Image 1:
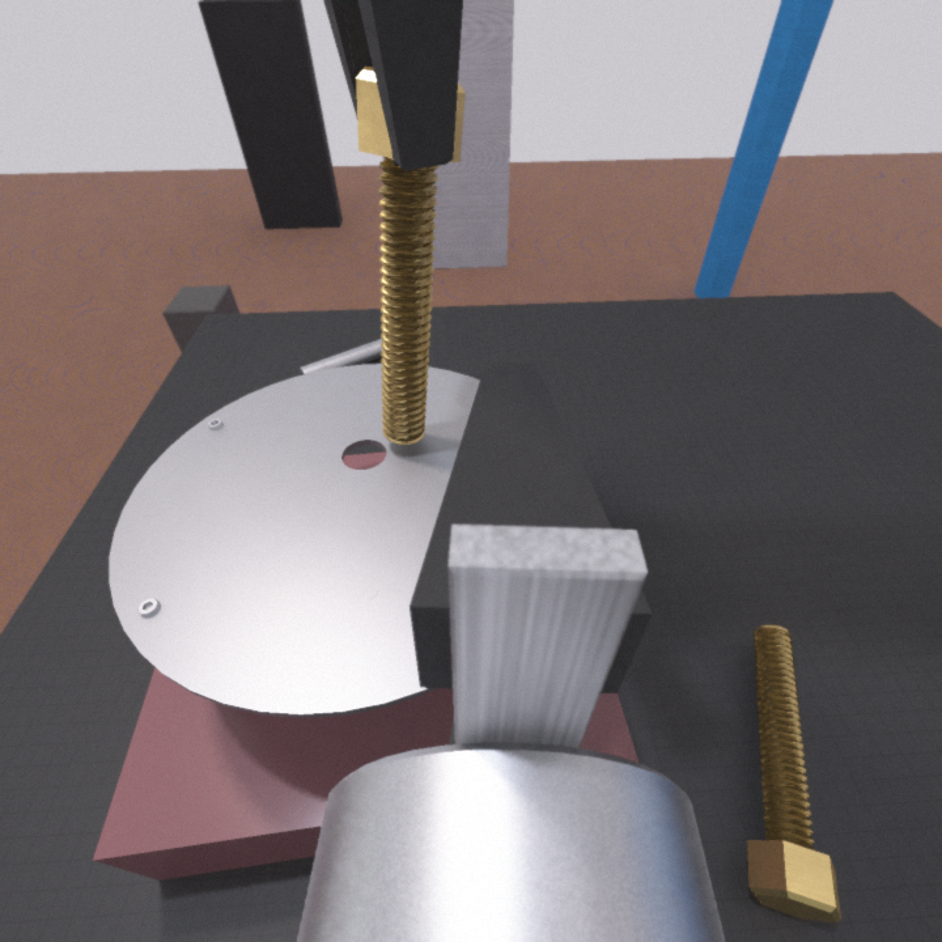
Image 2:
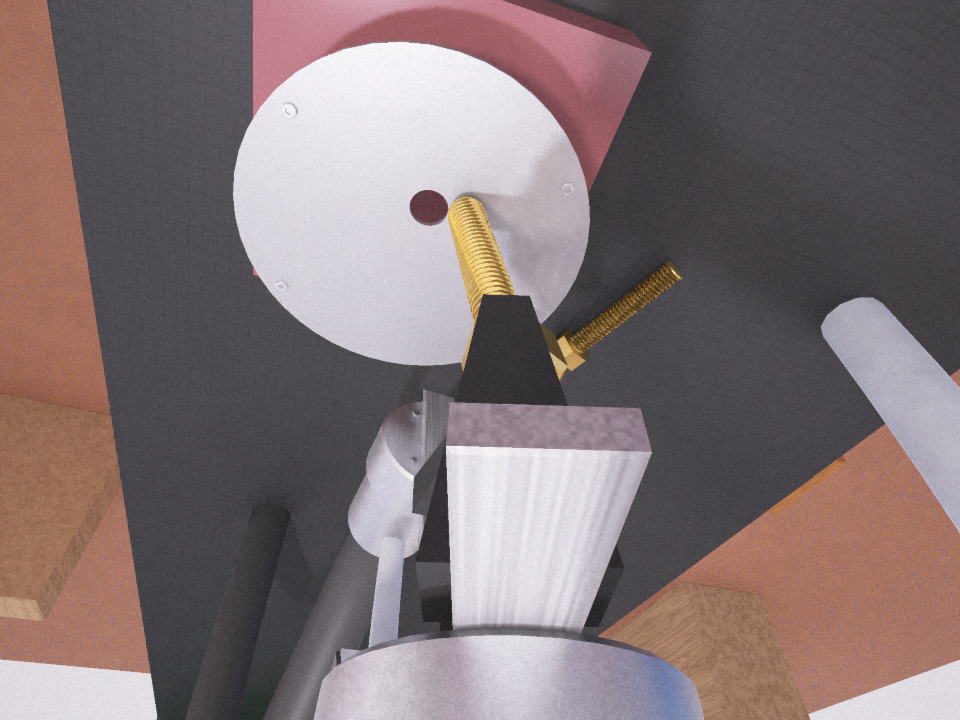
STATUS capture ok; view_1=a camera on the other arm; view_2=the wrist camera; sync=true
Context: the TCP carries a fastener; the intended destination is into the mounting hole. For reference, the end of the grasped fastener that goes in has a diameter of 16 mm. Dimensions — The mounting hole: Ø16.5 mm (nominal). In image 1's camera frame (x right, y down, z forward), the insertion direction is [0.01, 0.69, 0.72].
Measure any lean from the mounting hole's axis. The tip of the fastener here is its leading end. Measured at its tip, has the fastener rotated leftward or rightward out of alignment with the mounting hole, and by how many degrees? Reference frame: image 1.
Leftward, 8°
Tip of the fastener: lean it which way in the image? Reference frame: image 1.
Right
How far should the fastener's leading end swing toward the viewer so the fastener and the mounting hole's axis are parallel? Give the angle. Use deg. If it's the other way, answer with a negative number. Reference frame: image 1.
-3
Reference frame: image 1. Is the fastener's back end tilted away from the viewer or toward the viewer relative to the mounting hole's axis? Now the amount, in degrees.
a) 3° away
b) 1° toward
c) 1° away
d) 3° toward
a
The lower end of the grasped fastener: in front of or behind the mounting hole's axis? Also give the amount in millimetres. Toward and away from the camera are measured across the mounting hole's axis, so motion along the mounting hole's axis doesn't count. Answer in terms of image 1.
Behind, 2.3 mm
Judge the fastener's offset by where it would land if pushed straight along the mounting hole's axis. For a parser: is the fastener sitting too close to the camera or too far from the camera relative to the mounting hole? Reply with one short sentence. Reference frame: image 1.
It is too far from the camera.
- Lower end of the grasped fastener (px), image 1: (403, 433)
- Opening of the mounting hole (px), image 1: (364, 454)
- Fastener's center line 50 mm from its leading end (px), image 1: (406, 301)
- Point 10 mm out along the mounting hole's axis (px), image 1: (359, 433)
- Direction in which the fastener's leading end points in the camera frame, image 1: [-0.12, 0.75, 0.65]
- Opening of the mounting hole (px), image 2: (428, 208)
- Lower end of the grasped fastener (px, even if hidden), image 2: (466, 214)
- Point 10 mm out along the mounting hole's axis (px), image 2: (427, 219)
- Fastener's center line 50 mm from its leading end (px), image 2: (485, 277)
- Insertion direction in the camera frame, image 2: [-0.01, -0.68, 0.73]
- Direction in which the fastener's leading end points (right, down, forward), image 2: [-0.16, -0.65, 0.74]
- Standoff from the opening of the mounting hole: 5.0 mm
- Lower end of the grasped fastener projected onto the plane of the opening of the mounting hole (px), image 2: (466, 208)
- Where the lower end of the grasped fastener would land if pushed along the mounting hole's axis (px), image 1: (405, 443)
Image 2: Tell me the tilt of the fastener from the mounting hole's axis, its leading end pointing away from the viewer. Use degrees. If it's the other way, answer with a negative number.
3
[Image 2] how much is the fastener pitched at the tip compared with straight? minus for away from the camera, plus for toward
-3°
